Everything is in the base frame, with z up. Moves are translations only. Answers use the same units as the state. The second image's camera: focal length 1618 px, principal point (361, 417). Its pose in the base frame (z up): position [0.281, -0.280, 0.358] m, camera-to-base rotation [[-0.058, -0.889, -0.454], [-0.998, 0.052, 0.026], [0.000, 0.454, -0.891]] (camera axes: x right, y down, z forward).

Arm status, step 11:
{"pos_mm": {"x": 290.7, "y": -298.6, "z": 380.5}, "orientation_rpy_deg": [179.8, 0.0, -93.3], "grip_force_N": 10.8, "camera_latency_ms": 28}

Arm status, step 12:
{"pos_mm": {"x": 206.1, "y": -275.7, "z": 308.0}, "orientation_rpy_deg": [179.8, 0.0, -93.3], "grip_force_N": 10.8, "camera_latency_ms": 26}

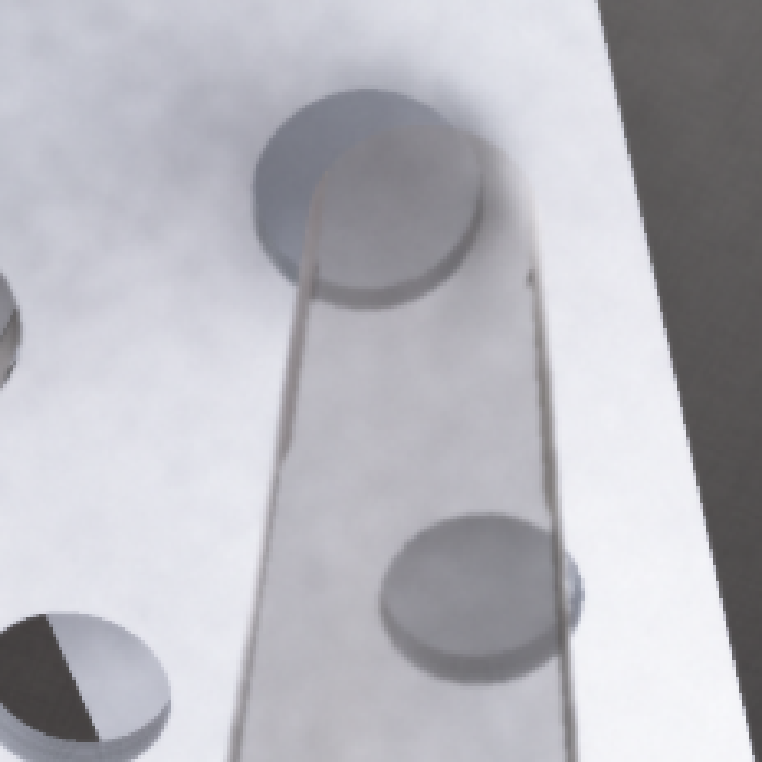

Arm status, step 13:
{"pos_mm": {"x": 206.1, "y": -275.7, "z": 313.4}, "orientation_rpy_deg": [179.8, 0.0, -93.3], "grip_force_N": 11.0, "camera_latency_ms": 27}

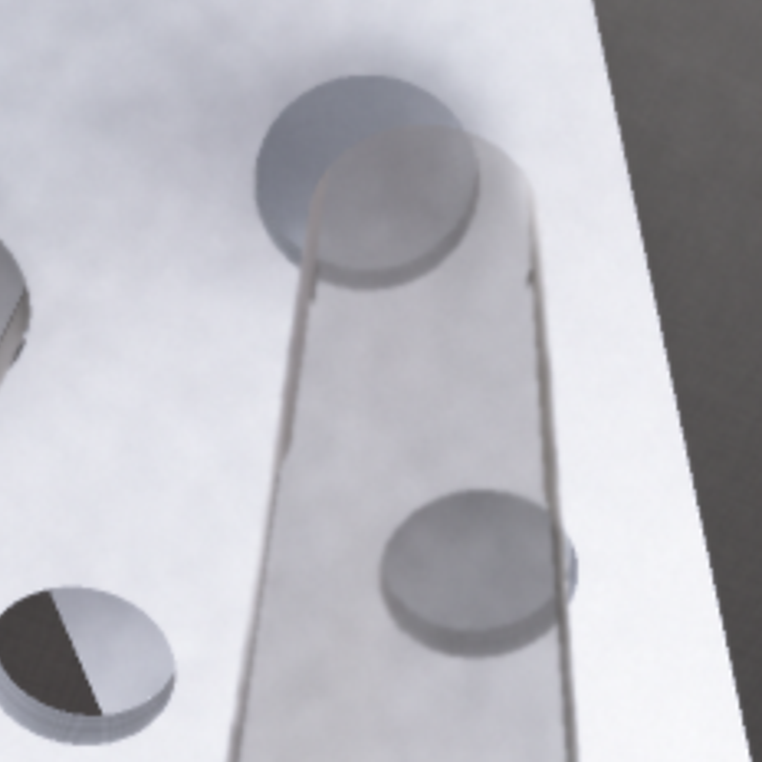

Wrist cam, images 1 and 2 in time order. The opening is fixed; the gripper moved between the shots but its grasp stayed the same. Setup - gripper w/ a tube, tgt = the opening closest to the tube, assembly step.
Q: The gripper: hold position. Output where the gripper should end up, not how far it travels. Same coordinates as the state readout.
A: {"x": 206.1, "y": -275.7, "z": 313.4}
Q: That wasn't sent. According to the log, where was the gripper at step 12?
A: {"x": 206.1, "y": -275.7, "z": 308.0}
